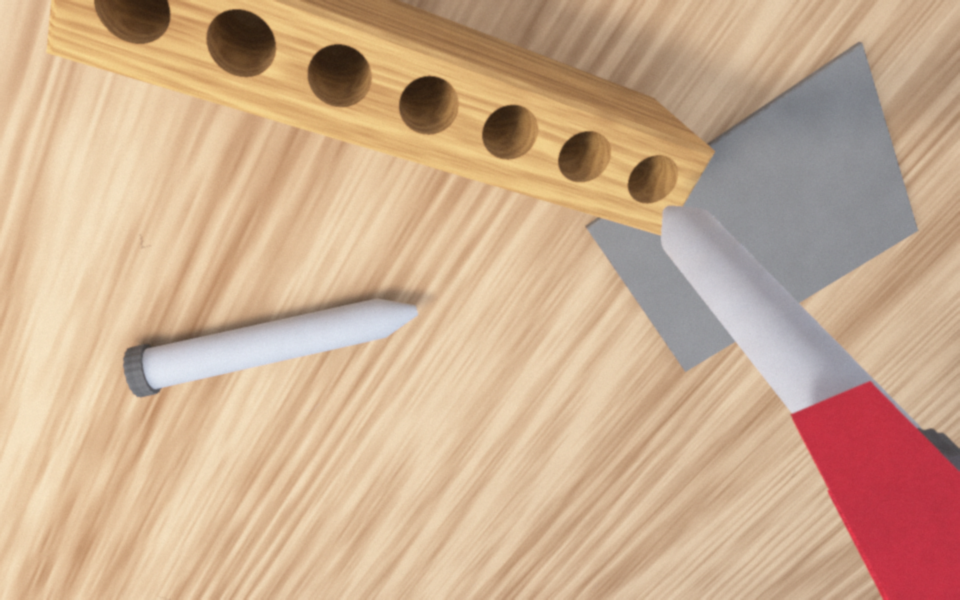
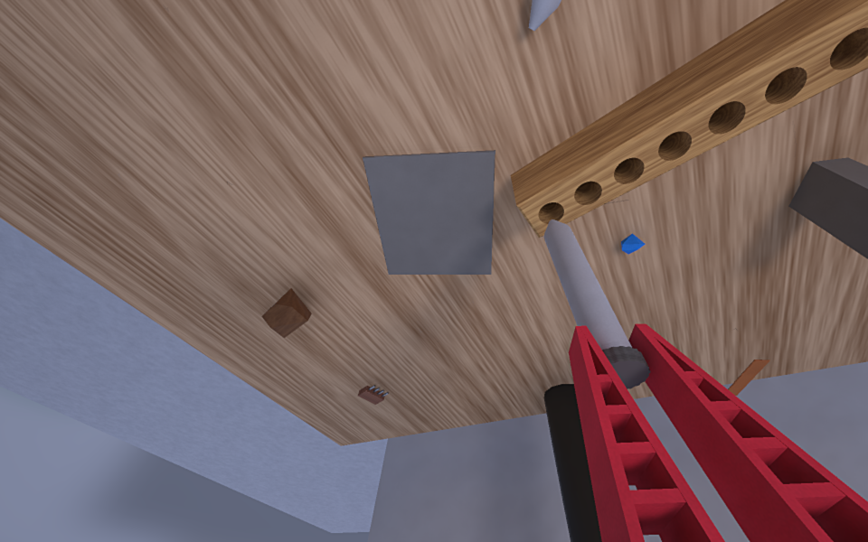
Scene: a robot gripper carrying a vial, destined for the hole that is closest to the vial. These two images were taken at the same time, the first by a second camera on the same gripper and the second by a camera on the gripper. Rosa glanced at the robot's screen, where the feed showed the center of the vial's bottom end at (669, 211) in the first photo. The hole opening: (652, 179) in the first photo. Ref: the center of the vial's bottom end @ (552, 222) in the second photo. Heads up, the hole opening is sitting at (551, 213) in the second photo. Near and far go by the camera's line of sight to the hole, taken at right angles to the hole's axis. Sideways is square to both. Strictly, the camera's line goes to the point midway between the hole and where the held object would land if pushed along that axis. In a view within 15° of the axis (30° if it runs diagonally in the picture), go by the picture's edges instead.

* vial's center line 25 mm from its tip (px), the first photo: (703, 251)
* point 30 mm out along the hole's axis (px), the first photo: (693, 225)
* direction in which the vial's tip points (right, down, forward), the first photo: [-0.16, -0.54, 0.83]
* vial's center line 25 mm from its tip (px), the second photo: (562, 244)
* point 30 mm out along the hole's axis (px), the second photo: (559, 238)
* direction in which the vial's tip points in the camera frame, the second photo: [0.05, -0.63, 0.77]
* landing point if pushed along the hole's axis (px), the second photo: (548, 210)
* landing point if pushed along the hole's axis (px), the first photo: (649, 189)
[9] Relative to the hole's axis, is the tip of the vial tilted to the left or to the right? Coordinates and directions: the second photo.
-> left
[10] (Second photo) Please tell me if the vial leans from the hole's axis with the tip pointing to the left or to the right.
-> left
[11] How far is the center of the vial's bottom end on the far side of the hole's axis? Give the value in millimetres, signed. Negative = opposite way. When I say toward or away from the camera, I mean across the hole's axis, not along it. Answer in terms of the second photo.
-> -3
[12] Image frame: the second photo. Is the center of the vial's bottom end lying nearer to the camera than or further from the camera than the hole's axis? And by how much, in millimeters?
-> 3 mm nearer
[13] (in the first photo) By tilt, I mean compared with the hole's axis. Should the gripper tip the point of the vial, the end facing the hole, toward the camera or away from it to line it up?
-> Toward the camera
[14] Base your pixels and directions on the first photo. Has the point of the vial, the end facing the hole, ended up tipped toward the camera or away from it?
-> Away from it
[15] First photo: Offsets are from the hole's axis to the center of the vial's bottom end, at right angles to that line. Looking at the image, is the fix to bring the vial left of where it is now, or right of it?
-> The fix is to bring it right.
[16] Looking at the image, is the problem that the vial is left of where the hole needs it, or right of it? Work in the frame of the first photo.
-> It's left of it.
